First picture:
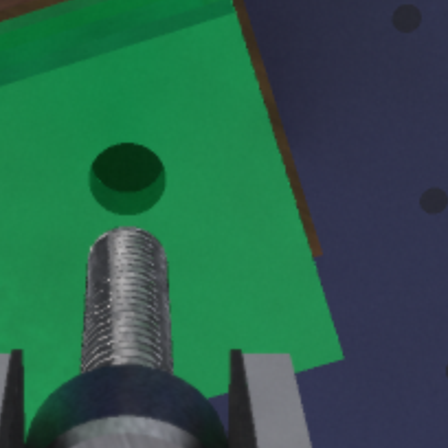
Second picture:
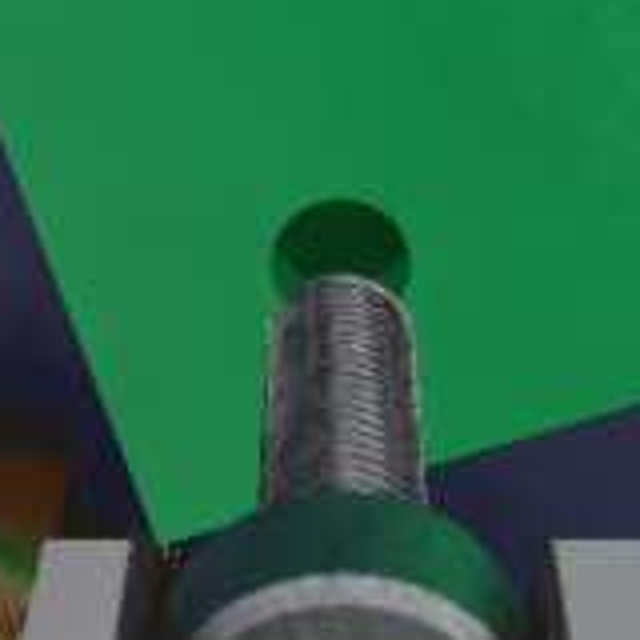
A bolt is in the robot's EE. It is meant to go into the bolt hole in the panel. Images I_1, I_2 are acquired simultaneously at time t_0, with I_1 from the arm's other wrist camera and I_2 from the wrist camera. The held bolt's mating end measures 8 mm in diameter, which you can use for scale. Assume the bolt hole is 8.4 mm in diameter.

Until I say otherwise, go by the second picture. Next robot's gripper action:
Move the bolt 2.3 mm away from the camera. Then slide it straight in.

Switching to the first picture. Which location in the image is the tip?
(127, 261)

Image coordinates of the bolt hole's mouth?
(127, 179)

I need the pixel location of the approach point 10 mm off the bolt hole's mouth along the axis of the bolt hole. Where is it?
(127, 215)

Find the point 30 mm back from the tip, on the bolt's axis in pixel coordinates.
(126, 429)

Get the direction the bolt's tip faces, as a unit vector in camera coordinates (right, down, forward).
[0.00, -0.30, 0.95]

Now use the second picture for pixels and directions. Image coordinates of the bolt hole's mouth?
(340, 265)

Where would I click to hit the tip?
(340, 339)

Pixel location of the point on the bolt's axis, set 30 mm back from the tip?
(341, 618)

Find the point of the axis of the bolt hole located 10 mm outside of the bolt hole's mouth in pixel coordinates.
(340, 332)

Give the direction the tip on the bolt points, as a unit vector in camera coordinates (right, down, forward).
[0.00, -0.27, 0.96]

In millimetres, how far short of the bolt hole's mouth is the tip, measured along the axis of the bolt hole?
16.1 mm

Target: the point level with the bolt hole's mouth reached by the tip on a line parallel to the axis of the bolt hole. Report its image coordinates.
(340, 229)

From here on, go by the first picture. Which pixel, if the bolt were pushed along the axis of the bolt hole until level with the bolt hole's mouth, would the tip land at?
(127, 199)

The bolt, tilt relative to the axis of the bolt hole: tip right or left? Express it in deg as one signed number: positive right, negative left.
0
